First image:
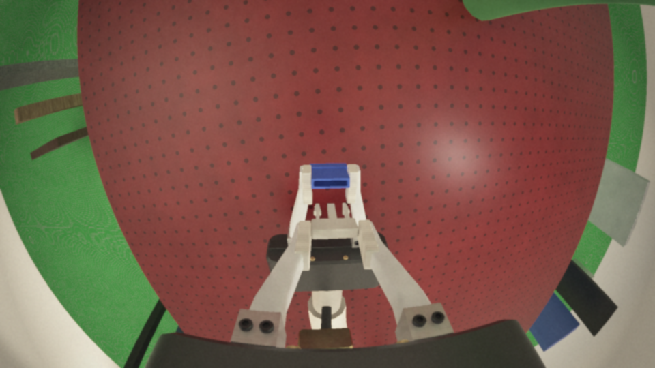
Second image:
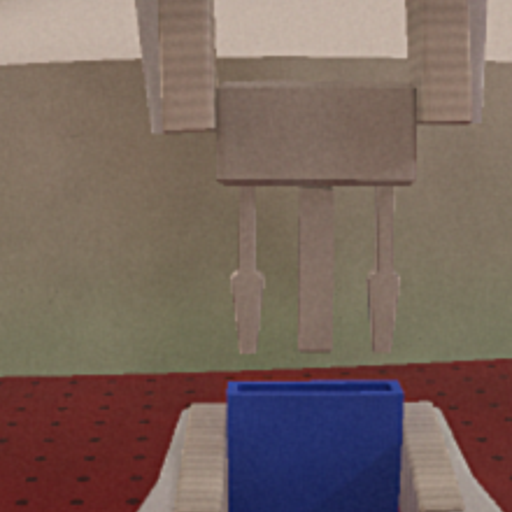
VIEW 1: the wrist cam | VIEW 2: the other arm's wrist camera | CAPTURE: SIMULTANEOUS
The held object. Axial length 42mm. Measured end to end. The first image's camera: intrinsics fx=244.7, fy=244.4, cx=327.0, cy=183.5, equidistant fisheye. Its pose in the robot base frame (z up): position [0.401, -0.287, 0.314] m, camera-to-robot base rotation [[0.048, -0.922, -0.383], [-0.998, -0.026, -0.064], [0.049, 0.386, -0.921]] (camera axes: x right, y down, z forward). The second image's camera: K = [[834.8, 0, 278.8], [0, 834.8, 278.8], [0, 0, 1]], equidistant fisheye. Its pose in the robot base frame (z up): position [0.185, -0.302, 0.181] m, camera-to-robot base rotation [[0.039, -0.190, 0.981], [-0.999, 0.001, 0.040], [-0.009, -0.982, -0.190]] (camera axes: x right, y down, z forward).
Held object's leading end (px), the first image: (330, 205)
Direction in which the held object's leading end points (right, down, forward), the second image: [0.00, 0.99, 0.16]
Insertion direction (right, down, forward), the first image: [-0.06, -0.36, 0.93]
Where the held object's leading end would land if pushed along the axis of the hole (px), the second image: (314, 413)
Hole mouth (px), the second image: (314, 387)
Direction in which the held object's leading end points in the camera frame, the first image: [-0.06, -0.36, 0.93]
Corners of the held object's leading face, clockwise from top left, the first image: (315, 203), (345, 203), (345, 207), (315, 208)
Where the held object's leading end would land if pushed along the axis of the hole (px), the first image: (329, 200)
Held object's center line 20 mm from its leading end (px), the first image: (332, 218)
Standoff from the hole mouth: 11 mm
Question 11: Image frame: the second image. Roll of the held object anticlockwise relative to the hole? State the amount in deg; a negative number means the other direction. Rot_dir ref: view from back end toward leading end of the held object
0
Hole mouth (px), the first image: (330, 183)
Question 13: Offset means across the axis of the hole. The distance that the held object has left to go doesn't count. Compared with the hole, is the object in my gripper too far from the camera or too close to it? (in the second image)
It's too close to the camera.
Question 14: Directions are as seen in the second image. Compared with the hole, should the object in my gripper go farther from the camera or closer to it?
It should go farther from the camera.
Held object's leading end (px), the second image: (315, 350)
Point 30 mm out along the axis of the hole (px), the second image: (315, 219)
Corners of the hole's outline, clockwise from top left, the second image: (237, 383), (389, 382), (393, 391), (236, 392)
